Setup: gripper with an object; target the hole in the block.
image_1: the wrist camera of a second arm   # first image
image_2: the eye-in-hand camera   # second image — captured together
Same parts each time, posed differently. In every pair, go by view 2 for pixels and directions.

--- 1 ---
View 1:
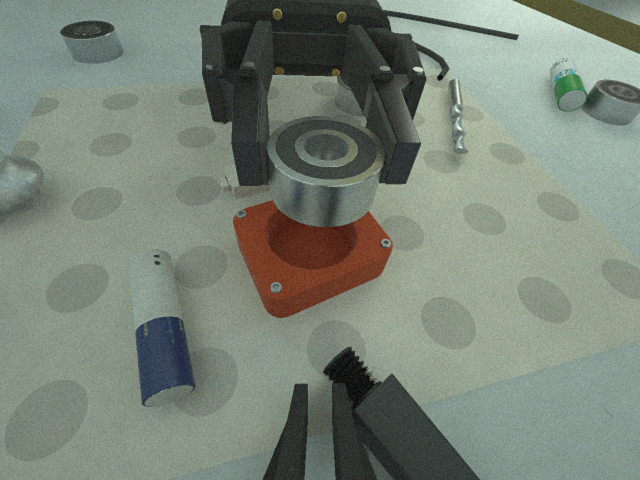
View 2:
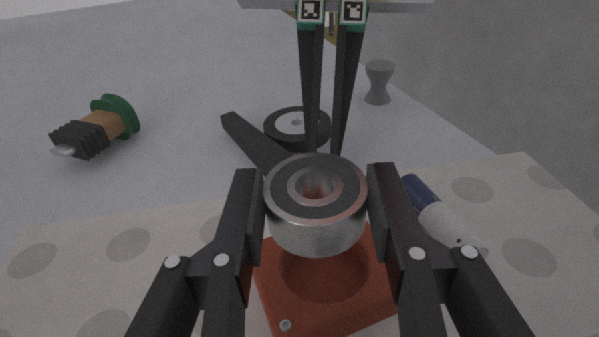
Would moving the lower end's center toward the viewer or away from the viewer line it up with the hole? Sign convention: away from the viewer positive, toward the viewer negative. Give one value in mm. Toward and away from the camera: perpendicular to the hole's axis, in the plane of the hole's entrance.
-2
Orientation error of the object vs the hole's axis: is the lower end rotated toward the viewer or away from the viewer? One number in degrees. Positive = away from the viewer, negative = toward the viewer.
2
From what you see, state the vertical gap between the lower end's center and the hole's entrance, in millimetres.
30

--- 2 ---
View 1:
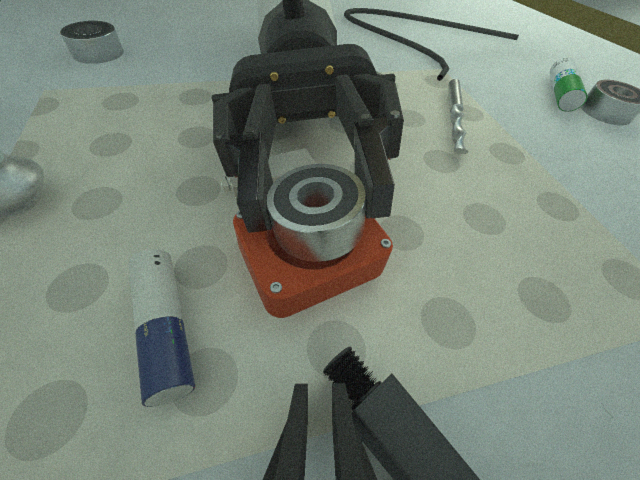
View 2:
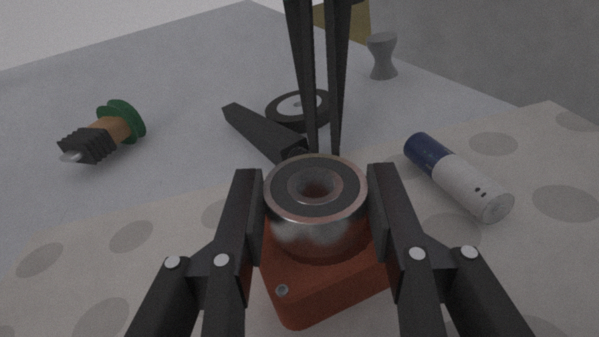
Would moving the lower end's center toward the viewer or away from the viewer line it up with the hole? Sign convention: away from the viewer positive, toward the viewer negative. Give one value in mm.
-1
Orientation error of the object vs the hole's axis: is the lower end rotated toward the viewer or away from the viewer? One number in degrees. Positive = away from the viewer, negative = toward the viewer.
4
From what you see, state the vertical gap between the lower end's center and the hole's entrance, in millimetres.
5

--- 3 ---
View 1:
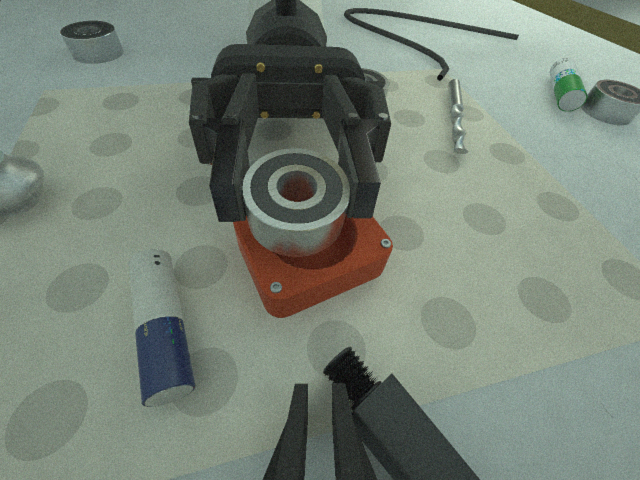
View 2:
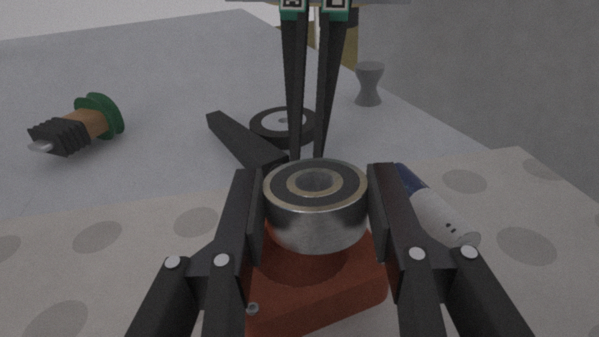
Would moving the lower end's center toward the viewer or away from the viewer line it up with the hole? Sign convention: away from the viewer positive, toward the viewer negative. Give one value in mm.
-1
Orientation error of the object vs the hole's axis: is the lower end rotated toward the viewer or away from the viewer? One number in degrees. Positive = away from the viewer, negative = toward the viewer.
-6
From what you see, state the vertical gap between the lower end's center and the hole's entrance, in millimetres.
13

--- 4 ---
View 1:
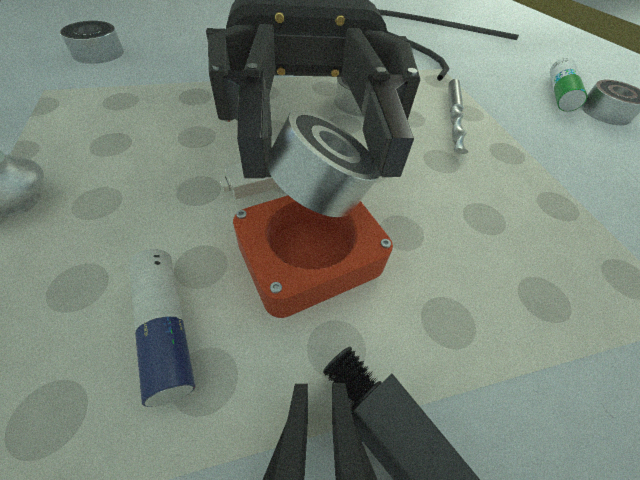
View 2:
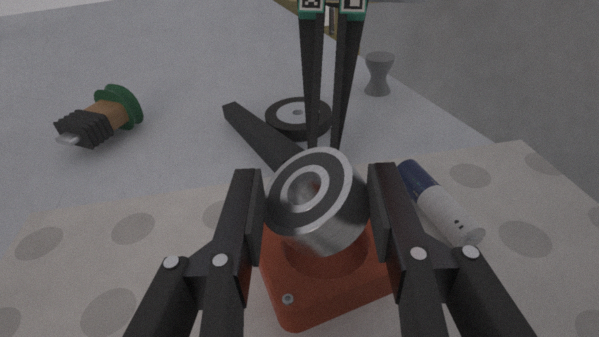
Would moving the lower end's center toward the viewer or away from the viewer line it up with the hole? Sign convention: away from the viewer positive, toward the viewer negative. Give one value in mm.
6
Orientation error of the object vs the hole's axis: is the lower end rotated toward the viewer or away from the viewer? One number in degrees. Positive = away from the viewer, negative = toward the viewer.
10
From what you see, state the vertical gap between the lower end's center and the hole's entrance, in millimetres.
27

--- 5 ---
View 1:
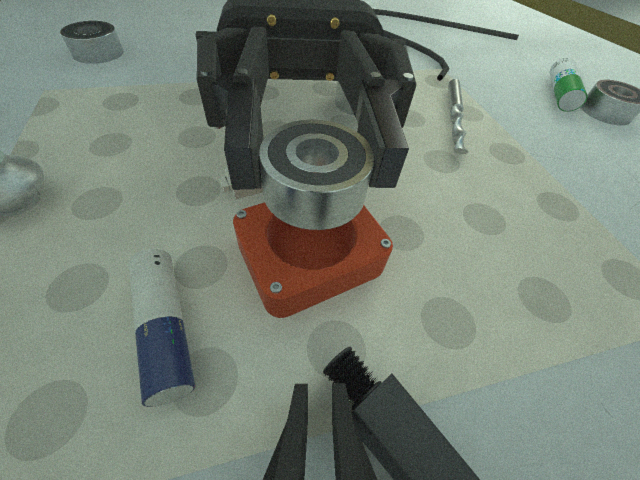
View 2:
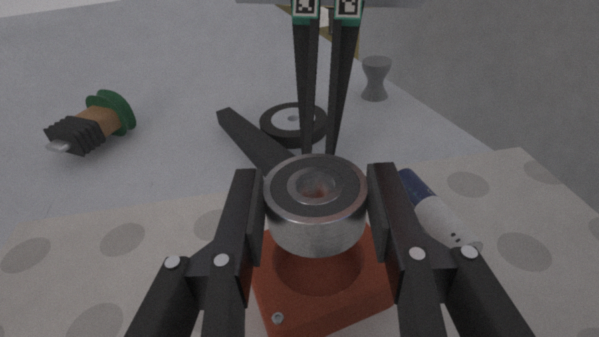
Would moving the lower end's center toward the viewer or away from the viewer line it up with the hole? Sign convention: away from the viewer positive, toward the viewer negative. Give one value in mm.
0
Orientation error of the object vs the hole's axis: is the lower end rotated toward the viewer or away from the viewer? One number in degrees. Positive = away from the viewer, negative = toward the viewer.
0
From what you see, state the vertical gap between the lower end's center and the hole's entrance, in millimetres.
27
